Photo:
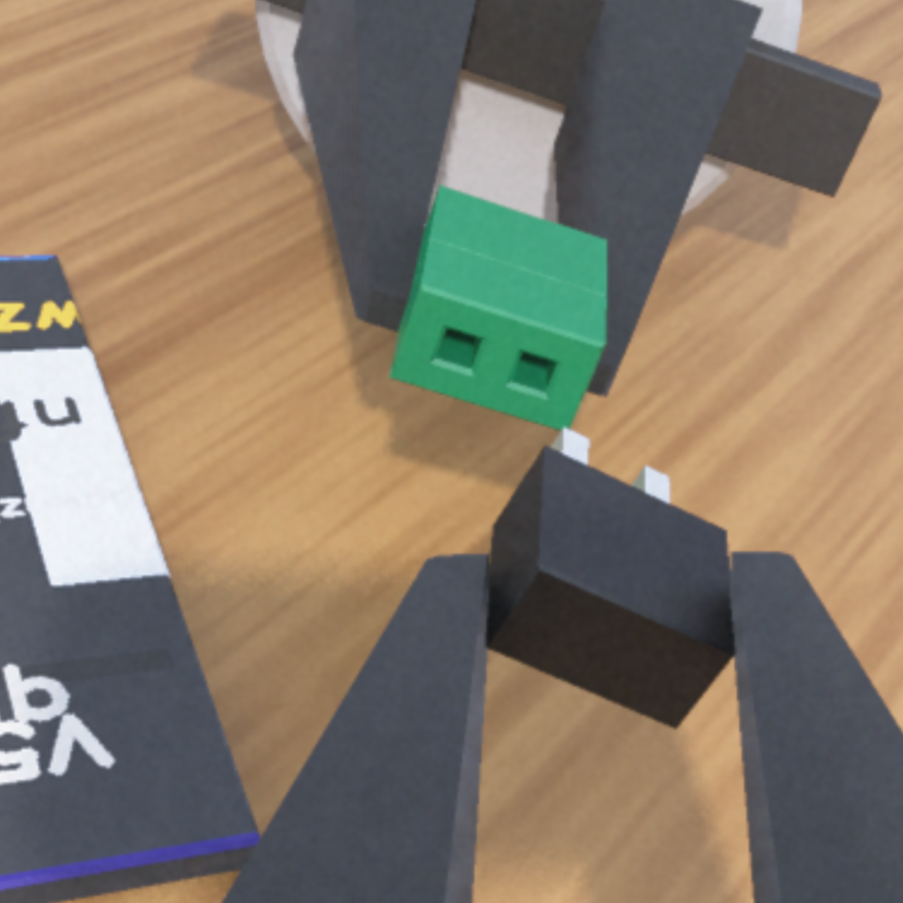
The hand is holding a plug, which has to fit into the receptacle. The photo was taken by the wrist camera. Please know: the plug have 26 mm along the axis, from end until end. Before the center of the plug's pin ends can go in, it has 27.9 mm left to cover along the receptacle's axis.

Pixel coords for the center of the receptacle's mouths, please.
(496, 362)

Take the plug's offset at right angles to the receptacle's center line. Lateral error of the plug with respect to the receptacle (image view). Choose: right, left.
Right

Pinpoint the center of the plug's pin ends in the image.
(609, 462)

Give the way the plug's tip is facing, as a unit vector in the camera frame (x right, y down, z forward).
[0.01, -0.59, 0.81]

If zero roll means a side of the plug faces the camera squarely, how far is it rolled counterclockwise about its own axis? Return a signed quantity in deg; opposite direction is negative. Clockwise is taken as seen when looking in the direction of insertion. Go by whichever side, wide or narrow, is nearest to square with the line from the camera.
-30

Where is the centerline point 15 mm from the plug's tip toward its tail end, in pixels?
(609, 566)

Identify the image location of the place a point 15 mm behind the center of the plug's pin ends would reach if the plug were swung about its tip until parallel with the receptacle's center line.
(609, 565)

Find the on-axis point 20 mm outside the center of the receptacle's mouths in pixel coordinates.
(484, 471)

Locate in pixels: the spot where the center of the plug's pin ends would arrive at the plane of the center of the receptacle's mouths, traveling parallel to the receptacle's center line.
(610, 308)

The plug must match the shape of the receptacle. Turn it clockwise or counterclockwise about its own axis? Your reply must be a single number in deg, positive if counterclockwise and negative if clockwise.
9

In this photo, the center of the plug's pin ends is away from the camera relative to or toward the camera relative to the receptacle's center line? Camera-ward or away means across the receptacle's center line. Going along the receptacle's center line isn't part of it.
toward

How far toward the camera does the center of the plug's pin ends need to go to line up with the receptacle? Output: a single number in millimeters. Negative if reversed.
-7.0

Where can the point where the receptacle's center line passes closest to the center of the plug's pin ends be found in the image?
(479, 521)

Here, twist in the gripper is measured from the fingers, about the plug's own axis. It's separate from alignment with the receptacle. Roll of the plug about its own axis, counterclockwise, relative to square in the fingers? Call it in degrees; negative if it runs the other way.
-30

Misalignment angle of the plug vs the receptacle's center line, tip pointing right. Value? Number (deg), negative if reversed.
0
